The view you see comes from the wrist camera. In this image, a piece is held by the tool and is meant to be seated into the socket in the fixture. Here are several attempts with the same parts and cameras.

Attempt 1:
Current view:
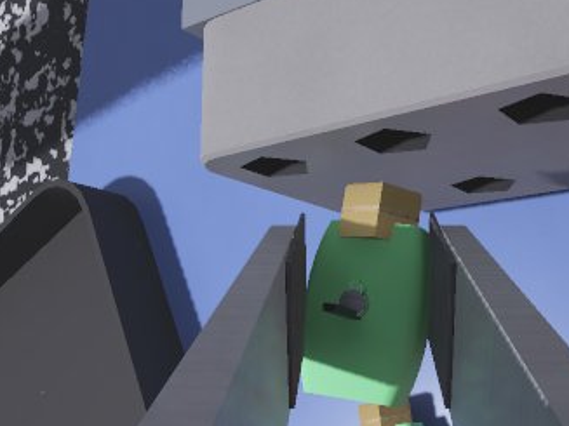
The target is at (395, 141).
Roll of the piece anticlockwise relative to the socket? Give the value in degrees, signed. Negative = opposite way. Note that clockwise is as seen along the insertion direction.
-12
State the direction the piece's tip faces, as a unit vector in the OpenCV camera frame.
[0.15, -0.98, 0.11]
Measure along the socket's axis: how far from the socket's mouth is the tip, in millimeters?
9 mm

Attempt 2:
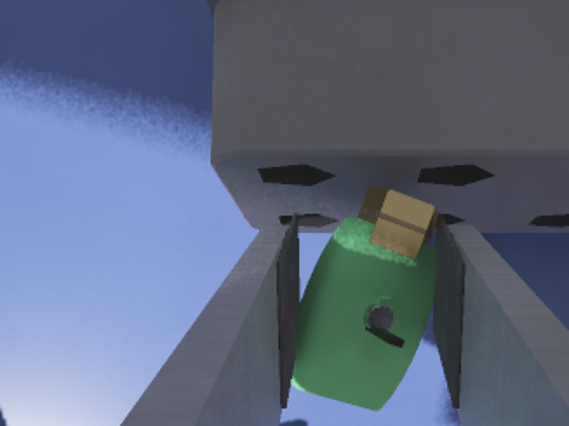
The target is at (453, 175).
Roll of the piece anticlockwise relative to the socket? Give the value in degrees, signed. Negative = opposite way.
-25
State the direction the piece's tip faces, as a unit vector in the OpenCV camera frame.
[0.35, -0.94, -0.05]
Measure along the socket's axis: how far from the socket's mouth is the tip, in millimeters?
4 mm

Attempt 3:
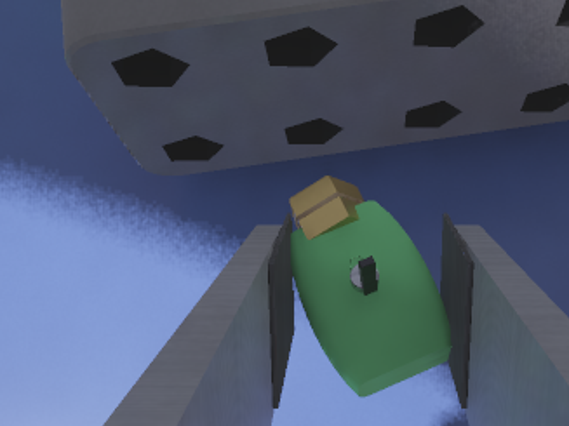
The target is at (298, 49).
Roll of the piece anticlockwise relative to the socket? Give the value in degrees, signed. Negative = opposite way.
0
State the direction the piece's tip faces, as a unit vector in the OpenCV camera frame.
[-0.40, -0.82, 0.41]
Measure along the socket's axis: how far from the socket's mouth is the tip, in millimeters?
27 mm

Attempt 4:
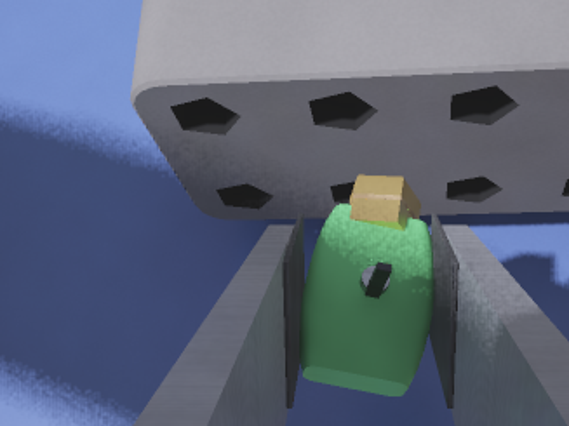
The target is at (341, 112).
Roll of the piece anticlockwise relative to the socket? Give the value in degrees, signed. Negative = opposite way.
-14
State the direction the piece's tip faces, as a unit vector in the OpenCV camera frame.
[0.15, -0.89, 0.44]
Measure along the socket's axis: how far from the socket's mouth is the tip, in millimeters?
20 mm

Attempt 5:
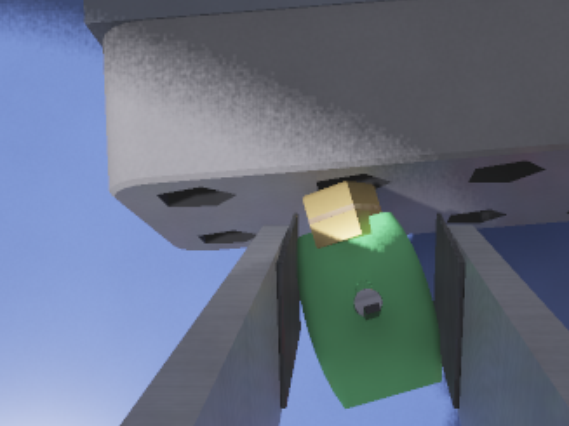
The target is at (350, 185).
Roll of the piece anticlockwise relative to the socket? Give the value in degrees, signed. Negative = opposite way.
0
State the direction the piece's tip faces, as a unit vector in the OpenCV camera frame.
[-0.27, -0.95, 0.13]
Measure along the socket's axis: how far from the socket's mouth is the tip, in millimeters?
1 mm

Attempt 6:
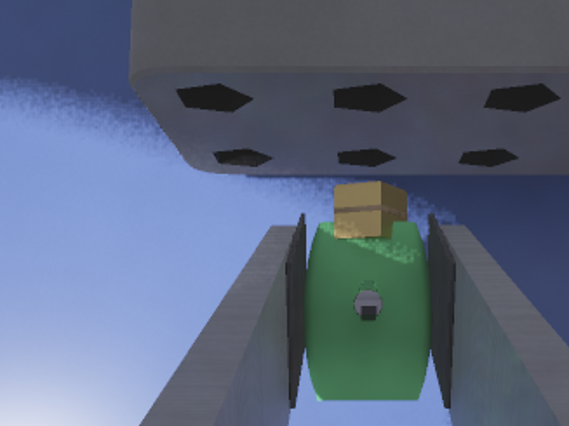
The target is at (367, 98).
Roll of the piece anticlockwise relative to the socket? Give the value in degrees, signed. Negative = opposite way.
0
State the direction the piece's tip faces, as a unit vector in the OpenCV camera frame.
[0.00, -0.99, 0.13]
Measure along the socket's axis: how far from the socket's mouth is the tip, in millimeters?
16 mm

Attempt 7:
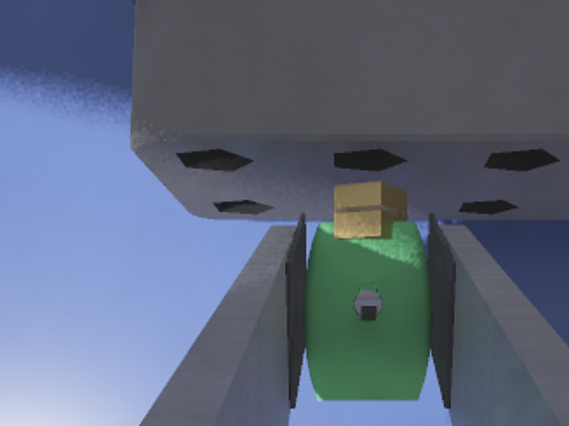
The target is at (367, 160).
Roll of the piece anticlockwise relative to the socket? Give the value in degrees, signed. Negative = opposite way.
0
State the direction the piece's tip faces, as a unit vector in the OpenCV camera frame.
[0.00, -0.99, 0.13]
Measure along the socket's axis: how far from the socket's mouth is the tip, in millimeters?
6 mm
